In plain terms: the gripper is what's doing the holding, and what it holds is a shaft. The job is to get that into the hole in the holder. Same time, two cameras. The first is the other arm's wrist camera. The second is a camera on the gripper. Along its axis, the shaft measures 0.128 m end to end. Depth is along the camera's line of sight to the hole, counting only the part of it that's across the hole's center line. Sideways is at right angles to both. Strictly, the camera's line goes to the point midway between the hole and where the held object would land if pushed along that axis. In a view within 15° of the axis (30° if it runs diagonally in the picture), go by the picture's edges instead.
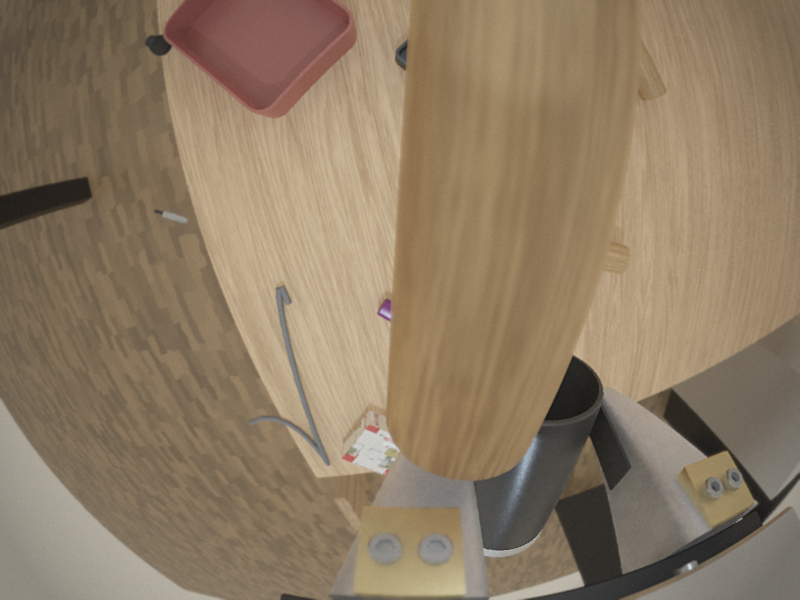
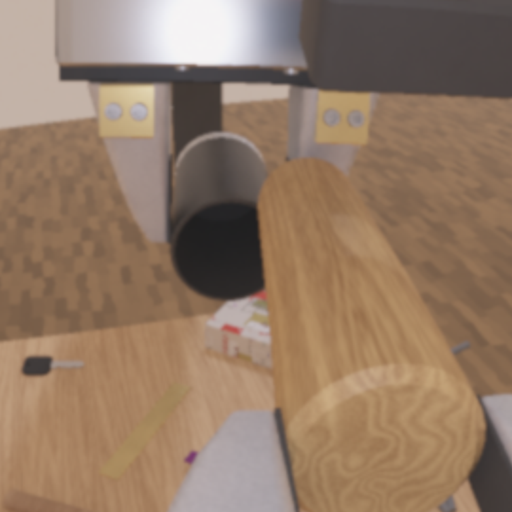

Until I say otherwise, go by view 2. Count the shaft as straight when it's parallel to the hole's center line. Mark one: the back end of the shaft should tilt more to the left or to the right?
right
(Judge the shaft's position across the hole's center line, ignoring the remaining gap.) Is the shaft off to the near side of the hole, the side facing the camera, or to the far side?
near
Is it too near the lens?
Yes
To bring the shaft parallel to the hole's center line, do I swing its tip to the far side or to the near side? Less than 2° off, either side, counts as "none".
near side
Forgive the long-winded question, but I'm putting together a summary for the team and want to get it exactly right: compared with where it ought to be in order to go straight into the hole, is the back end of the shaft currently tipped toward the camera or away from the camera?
Toward
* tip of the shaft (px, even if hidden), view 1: (459, 423)
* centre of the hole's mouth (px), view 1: (536, 376)
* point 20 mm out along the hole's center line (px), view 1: (549, 310)
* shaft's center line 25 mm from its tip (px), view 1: (483, 326)
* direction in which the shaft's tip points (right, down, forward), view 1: [-0.06, 0.88, 0.48]
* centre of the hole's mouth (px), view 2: (229, 252)
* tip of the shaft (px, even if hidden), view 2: (306, 203)
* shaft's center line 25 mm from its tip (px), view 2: (315, 228)
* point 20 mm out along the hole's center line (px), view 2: (232, 283)
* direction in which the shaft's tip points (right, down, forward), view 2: [0.15, -0.32, 0.93]
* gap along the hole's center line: 2.1 mm
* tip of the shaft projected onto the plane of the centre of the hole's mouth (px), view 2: (305, 200)
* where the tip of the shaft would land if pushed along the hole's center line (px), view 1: (458, 430)
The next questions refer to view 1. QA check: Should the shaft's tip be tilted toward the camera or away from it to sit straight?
The tip should be tilted 5° toward the camera.
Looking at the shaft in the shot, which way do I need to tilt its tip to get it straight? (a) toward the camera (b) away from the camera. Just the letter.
a
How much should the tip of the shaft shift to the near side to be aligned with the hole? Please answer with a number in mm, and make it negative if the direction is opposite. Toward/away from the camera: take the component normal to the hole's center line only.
-26.7
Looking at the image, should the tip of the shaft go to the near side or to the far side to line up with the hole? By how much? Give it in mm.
26.7 mm to the far side
